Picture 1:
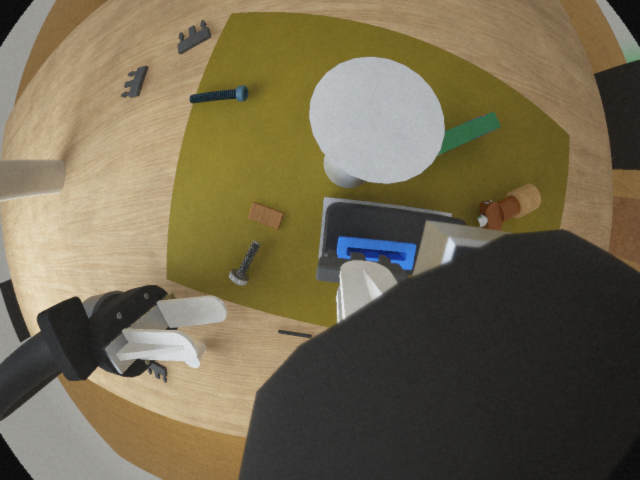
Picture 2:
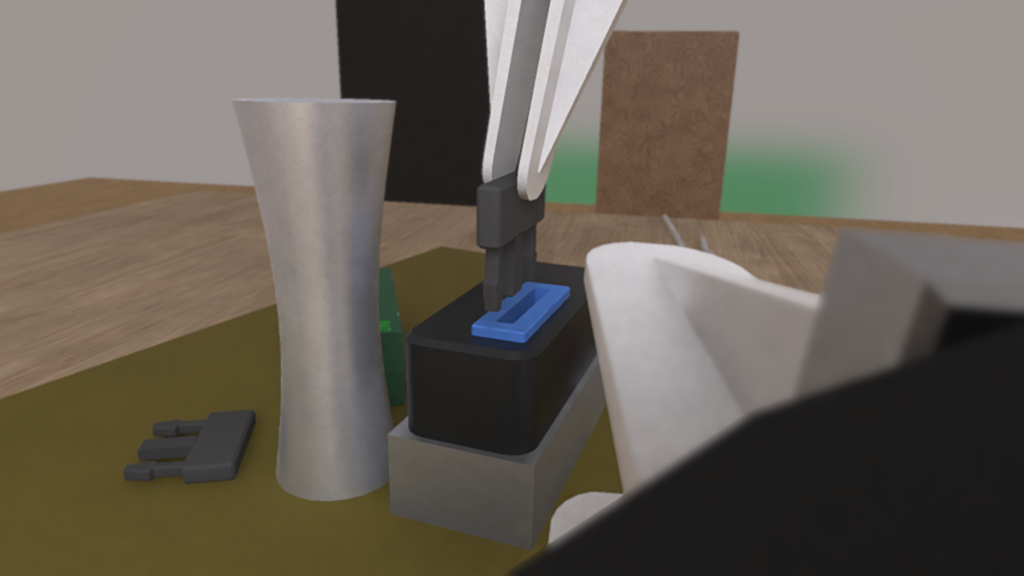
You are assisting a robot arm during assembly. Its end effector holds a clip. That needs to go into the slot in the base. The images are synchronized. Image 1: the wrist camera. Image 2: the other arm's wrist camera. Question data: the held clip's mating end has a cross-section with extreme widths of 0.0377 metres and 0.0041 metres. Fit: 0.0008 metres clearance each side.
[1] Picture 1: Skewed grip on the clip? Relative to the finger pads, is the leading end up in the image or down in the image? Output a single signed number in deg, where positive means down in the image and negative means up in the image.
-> 9
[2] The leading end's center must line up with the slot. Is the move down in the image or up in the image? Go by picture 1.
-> down
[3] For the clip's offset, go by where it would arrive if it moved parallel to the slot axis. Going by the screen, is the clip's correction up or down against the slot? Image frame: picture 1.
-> The correction is down on the screen.
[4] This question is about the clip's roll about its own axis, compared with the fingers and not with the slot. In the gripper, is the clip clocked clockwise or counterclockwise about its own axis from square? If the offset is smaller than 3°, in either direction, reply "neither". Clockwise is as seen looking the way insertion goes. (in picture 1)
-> neither
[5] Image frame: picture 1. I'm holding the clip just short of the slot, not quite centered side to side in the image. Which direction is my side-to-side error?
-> Leftward.
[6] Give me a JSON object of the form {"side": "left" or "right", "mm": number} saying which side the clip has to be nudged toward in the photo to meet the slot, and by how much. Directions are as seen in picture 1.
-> {"side": "right", "mm": 14.2}
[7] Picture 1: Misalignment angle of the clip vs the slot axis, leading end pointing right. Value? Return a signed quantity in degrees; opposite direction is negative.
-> 2
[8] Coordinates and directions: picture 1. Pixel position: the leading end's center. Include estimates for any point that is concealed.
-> x=356, y=255
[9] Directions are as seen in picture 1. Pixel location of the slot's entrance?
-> x=377, y=254
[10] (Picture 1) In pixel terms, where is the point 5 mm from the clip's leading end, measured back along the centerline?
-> x=357, y=258
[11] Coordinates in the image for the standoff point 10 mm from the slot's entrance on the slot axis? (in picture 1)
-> x=380, y=258
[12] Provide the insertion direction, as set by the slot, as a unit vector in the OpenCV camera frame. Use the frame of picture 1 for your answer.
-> [0.03, -0.19, 0.98]
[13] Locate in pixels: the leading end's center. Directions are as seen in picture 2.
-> x=511, y=293
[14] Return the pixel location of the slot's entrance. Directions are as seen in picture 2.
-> x=525, y=304
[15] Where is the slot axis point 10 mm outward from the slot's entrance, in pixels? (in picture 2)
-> x=526, y=274
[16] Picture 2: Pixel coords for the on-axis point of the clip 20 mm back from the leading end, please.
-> x=513, y=229
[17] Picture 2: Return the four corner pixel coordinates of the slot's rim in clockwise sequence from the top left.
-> x=495, y=321, x=535, y=287, x=550, y=289, x=512, y=324
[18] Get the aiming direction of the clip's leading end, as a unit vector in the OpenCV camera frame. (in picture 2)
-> [-0.03, 0.94, 0.33]
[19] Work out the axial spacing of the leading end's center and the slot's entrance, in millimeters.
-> 7.9
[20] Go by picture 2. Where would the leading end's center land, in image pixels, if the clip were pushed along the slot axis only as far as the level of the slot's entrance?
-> x=510, y=317
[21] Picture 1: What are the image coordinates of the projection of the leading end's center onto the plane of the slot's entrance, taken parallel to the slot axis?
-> x=355, y=252
